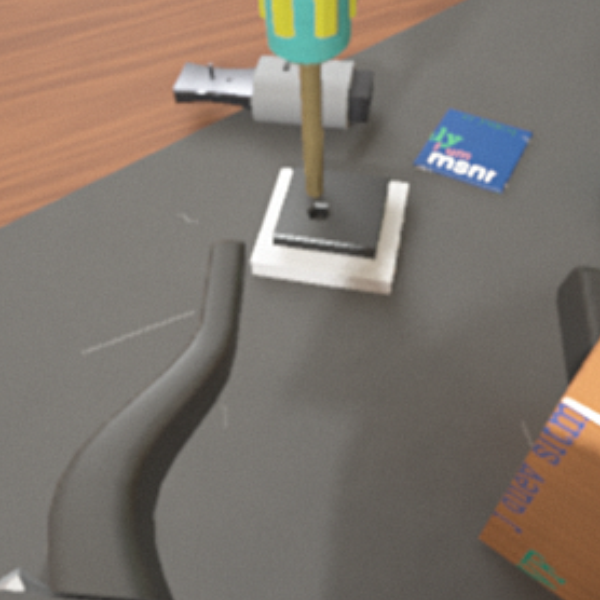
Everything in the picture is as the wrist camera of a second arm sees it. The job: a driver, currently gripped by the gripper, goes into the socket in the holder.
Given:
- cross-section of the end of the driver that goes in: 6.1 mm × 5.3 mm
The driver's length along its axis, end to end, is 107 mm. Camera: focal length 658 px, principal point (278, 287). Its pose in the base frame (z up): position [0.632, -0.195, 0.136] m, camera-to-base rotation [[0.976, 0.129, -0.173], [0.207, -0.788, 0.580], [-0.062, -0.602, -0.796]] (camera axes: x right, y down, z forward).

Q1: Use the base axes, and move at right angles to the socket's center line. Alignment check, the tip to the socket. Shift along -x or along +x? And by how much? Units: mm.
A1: +x, 2.8 mm
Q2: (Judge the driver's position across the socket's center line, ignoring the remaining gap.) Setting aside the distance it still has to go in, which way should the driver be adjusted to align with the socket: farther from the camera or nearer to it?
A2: Nearer
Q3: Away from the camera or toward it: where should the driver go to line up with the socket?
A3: Toward it
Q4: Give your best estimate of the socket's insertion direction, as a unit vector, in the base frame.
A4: [0.00, 0.00, -1.00]
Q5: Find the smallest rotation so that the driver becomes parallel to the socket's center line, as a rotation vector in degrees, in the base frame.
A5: [-1, 0, 0]
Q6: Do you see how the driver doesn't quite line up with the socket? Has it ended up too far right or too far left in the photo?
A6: It's ended up too far left.
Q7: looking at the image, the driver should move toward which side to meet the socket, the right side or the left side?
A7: the right side
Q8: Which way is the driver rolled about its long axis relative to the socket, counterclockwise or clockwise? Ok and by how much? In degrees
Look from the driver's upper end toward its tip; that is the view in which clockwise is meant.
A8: Can't tell exactly from this view: somewhere between 14 deg clockwise and 22 deg counterclockwise. I'd look again from closer, or from another side.
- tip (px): (314, 191)
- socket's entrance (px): (319, 212)
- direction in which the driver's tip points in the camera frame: [0.07, 0.59, 0.80]
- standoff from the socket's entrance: 0.2 mm
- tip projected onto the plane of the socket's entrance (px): (314, 192)
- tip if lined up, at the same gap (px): (319, 211)
